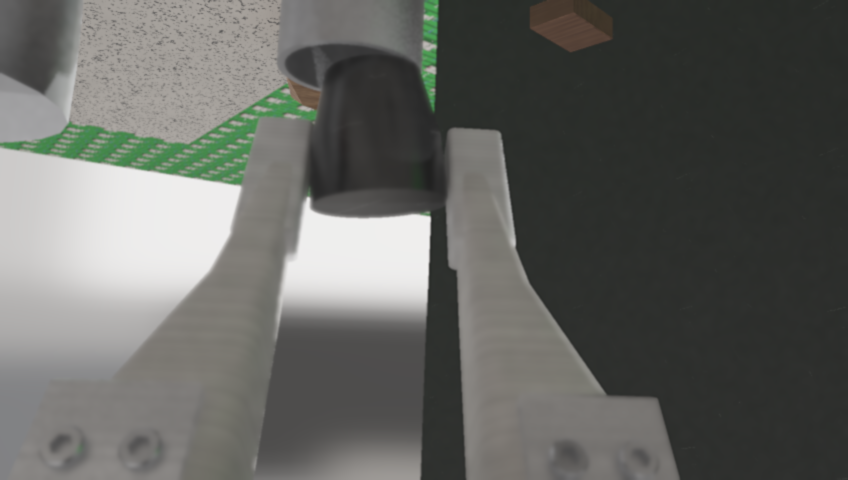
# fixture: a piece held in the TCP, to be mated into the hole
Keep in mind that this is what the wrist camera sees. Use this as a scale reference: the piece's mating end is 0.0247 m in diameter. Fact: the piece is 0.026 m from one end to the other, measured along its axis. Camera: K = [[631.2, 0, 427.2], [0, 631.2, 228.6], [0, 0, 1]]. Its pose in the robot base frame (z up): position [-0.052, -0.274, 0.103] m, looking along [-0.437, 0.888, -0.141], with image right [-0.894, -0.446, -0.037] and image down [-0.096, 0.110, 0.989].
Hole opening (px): x=350, y=71
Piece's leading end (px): x=372, y=75
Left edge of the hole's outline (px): x=284, y=66
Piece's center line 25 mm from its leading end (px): x=379, y=200
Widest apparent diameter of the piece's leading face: 95 px
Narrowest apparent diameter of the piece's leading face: 39 px
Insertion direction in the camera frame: [0.04, -0.99, 0.14]
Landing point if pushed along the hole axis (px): x=373, y=70
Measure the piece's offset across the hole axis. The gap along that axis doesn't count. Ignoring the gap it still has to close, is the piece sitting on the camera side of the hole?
Yes
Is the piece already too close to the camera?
Yes
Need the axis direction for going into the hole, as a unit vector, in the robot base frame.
[0.00, 0.00, -1.00]
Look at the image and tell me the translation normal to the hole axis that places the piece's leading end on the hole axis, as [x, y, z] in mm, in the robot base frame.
[3.7, 3.1, 0.0]
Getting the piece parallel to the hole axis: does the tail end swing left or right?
Left
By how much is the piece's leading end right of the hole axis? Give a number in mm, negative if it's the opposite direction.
4.5
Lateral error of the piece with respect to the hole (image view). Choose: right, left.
Right
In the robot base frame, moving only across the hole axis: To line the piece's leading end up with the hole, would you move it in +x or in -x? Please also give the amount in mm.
+x, 3.7 mm
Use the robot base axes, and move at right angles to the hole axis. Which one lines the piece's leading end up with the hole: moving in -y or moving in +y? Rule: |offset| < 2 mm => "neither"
+y
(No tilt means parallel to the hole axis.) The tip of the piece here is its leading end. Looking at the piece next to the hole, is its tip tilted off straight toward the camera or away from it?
Its tip is tilted off away from the camera.
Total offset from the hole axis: 4.8 mm
